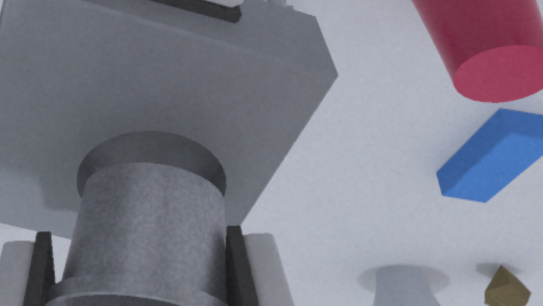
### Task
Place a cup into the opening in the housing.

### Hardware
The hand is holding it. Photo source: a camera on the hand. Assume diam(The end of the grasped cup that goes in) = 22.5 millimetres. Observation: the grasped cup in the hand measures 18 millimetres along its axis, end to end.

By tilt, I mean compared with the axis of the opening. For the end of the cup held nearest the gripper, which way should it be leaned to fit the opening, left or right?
right
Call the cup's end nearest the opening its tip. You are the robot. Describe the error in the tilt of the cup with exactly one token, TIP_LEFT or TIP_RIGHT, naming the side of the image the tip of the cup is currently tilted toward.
TIP_RIGHT
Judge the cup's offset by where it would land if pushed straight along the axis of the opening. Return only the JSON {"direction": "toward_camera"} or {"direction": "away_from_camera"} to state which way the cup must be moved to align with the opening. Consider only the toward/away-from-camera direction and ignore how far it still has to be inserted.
{"direction": "away_from_camera"}
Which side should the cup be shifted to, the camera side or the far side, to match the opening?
The far side, 2.1 mm.
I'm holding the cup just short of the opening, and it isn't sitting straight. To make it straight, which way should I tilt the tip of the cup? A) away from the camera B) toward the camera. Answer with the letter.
A
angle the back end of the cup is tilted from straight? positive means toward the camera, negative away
-13°
